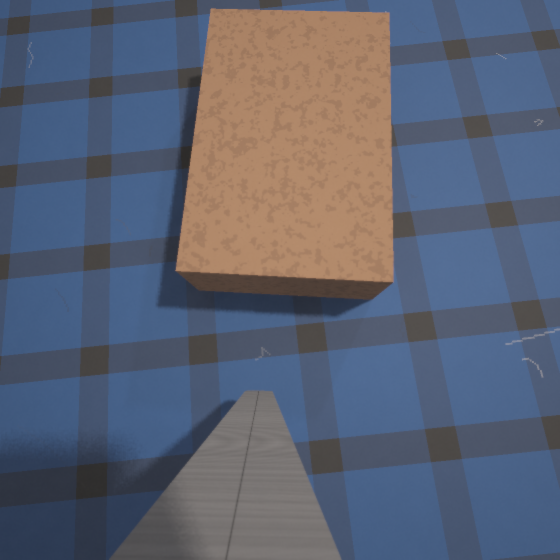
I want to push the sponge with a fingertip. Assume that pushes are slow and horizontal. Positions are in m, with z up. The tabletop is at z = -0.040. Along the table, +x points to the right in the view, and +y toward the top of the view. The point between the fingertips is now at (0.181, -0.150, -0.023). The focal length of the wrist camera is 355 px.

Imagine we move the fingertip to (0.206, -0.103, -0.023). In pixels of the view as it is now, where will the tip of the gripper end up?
(327, 262)

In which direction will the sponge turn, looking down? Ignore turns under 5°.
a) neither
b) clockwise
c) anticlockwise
c

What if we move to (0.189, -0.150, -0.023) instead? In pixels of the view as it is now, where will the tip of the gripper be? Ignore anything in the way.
(282, 397)

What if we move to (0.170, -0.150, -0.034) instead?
(232, 394)
